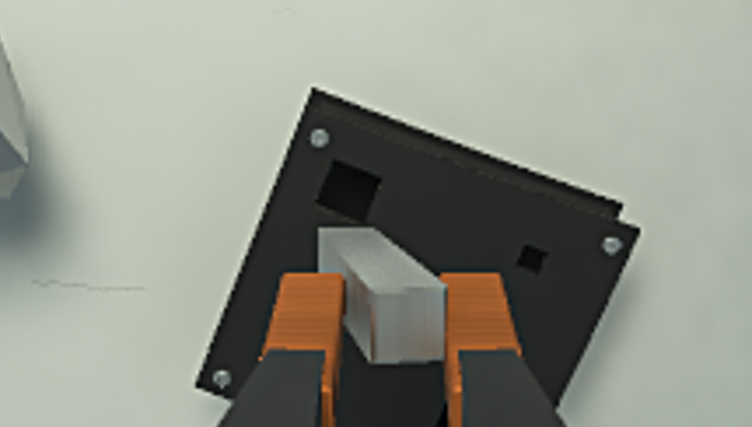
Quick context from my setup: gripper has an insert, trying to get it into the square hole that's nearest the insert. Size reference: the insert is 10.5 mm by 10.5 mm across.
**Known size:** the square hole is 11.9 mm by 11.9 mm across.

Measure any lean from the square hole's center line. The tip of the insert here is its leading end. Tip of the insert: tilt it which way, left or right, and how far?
8° to the right
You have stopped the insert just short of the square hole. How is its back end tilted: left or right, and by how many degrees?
Right, 8°
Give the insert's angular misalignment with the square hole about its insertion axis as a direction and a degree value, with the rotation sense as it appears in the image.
anticlockwise 22 deg
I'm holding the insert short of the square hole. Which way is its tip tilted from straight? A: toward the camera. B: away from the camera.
B
